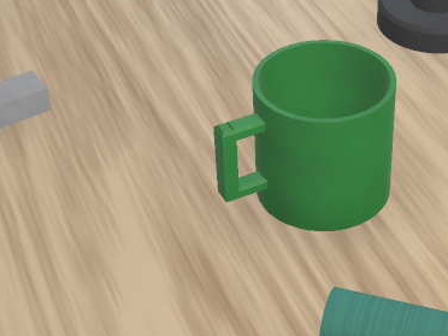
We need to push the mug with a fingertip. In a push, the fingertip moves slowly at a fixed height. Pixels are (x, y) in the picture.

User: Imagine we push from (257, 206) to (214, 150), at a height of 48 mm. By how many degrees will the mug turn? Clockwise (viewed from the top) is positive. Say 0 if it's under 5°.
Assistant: 23
